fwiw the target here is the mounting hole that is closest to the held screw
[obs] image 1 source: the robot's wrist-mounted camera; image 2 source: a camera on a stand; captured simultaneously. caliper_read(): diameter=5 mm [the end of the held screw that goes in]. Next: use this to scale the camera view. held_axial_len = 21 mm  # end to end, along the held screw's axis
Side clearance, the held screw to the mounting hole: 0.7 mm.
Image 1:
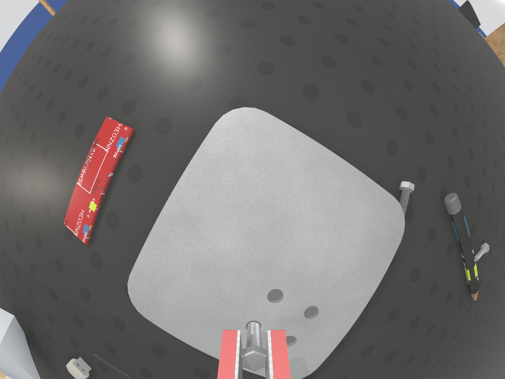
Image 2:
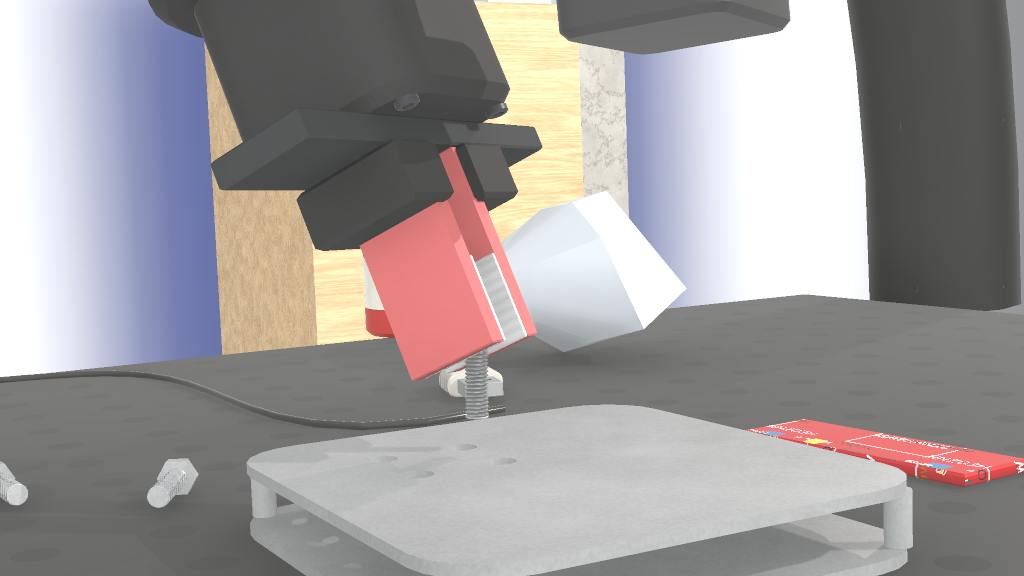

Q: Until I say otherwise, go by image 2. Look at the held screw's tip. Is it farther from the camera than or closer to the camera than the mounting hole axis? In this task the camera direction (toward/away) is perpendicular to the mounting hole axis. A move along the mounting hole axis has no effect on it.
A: closer

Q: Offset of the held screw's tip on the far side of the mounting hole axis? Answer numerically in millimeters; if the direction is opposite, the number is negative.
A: -2.1

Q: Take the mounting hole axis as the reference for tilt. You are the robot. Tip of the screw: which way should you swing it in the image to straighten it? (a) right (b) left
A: a

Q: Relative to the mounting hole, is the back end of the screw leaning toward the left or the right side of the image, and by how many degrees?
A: Toward the right side, 1.7 degrees
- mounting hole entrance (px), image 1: (253, 326)
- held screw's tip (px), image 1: (254, 326)
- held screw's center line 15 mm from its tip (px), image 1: (254, 350)
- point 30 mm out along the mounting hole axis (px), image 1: (256, 376)
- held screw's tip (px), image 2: (477, 417)
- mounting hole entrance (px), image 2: (461, 447)
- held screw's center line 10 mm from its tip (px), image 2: (476, 369)
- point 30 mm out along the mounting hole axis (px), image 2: (455, 303)
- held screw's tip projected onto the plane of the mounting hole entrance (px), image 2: (478, 448)
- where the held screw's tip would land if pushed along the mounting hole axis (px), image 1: (253, 318)
